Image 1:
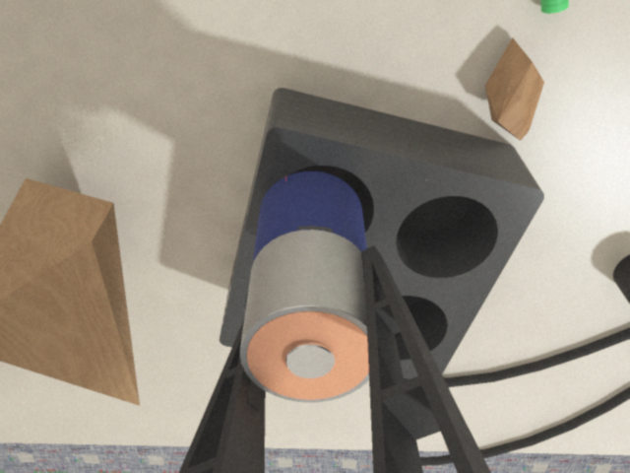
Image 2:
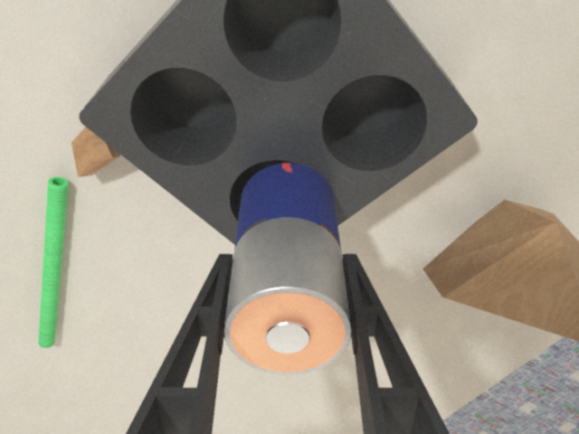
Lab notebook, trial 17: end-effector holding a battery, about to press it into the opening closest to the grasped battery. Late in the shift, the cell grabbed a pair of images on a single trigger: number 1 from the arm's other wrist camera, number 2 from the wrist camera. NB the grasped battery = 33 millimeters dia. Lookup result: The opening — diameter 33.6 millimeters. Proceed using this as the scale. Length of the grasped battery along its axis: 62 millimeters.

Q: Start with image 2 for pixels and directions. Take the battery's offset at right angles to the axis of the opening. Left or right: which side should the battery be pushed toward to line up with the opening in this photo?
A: left
